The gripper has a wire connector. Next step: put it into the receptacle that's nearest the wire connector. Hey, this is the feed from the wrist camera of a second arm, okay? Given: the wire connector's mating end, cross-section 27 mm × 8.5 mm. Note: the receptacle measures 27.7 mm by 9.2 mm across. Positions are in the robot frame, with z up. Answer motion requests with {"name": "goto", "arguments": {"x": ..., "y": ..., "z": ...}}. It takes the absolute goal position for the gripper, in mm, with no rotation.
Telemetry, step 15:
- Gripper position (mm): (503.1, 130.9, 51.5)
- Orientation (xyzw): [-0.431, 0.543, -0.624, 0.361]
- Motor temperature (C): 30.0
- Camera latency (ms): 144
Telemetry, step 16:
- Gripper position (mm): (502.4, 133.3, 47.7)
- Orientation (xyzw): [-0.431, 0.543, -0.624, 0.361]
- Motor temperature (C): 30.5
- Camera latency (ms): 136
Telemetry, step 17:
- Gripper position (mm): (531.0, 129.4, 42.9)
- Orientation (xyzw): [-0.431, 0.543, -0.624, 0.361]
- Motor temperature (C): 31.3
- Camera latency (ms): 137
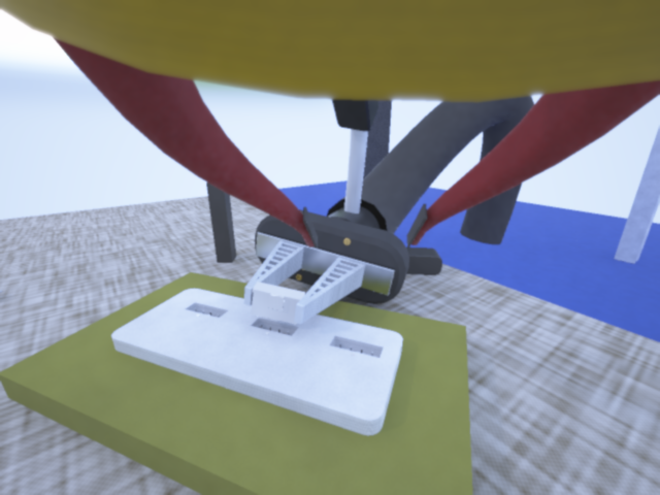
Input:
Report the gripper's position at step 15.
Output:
(503.1, 130.9, 51.5)
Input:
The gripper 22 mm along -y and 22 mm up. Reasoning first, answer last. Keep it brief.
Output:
Now at (531.0, 129.4, 42.9)
Move by (0.0, -22.0, 22.0)
x: 531.0 + 0.0 = 531.0
y: 129.4 - 22.0 = 107.4
z: 42.9 + 22.0 = 64.9
Answer: {"name": "goto", "arguments": {"x": 531.0, "y": 107.4, "z": 64.9}}
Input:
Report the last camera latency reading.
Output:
137 ms
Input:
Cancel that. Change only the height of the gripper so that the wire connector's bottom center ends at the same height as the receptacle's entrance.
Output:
{"name": "goto", "arguments": {"x": 531.0, "y": 129.4, "z": 35.5}}
